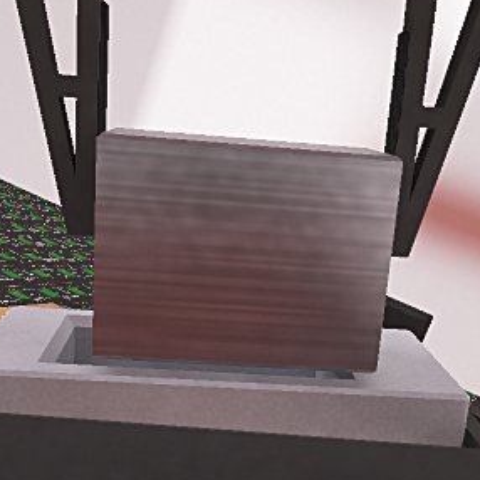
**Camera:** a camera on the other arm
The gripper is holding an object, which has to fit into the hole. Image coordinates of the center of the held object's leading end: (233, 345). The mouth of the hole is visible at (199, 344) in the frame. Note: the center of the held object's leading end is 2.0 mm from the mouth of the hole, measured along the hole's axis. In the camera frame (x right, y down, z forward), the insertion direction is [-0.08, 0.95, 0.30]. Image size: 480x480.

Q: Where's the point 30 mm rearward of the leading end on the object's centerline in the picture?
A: (245, 181)
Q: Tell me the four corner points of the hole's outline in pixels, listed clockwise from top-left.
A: (74, 317), (320, 331), (342, 375), (50, 359)
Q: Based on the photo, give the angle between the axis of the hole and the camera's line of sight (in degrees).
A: 74°
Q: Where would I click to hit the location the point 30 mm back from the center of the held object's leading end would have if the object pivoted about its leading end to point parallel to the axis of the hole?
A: (245, 181)
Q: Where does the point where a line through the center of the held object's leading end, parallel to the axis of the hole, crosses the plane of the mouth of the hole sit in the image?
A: (232, 355)
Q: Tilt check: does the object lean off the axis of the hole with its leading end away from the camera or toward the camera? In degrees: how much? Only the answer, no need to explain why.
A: 0°
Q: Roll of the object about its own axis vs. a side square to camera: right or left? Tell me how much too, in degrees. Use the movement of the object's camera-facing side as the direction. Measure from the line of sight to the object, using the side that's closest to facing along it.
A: Right, 4°
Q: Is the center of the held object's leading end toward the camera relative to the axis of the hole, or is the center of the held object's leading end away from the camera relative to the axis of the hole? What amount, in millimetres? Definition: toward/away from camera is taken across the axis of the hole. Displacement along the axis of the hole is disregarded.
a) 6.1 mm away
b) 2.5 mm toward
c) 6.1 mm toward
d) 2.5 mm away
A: c
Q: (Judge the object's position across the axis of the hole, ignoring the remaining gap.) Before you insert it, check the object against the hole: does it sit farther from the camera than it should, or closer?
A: Closer
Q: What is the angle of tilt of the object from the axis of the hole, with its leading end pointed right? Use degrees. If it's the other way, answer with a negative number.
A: 0
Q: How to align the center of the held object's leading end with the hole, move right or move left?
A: Left
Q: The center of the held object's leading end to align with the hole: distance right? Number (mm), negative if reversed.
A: -6.4
